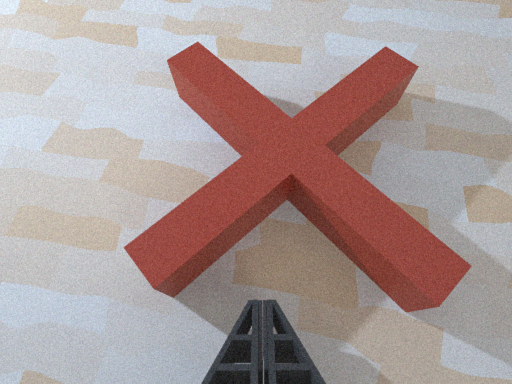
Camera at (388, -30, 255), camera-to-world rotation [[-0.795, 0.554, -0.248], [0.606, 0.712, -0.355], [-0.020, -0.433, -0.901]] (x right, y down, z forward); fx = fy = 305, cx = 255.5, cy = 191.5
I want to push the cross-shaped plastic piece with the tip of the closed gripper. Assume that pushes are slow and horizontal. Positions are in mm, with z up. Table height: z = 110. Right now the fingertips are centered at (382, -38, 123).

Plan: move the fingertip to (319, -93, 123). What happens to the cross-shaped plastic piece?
It slides along with almost no turn.

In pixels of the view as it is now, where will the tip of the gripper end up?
(293, 142)

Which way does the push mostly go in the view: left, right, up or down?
up

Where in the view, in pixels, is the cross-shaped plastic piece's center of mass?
(289, 160)

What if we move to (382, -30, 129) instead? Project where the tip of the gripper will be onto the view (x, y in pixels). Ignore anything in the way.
(275, 326)

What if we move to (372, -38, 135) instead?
(284, 288)

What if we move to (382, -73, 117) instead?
(216, 246)

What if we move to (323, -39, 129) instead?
(366, 218)

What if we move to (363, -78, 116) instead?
(243, 215)
